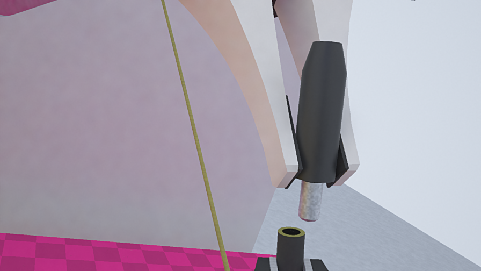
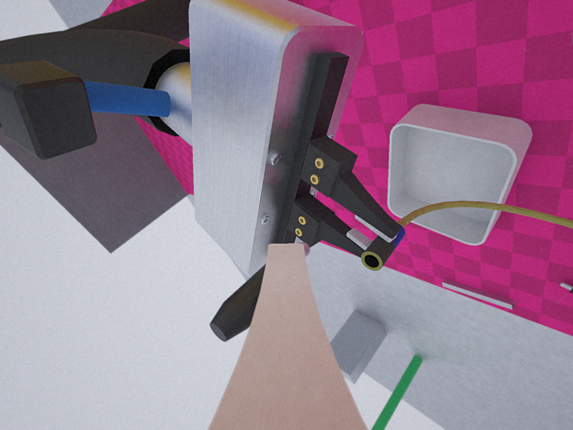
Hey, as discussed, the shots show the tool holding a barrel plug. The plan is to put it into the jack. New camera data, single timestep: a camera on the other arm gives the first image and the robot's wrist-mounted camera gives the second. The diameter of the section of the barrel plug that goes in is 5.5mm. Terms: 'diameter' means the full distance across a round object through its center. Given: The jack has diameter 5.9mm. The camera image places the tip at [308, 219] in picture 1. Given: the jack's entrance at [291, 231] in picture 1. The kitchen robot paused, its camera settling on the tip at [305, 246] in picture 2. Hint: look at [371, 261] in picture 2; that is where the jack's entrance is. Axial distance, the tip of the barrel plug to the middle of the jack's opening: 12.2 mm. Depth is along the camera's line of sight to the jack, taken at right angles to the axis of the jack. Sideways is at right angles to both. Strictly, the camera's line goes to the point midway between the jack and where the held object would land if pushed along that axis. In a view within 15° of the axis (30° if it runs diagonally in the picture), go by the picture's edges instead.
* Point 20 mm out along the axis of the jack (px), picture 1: [294, 170]
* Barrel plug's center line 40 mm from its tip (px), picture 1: [325, 61]
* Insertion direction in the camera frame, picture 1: [-0.03, 0.99, 0.13]
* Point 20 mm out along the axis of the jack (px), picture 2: [346, 293]
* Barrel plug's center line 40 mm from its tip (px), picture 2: [229, 321]
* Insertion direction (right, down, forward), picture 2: [0.61, -0.44, 0.66]
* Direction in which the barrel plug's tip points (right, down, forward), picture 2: [0.61, -0.49, 0.63]
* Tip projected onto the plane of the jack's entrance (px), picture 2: [322, 231]
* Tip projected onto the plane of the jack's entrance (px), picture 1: [305, 264]
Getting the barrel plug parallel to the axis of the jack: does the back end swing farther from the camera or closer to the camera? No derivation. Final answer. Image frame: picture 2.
Closer
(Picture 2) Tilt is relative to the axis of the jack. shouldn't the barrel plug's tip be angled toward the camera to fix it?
no
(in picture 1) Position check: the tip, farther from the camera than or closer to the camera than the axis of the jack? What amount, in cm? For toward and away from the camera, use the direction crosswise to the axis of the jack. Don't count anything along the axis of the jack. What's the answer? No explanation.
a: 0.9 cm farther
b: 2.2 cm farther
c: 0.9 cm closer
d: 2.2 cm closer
d
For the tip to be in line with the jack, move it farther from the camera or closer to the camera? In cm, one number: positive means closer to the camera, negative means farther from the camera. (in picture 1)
-2.2
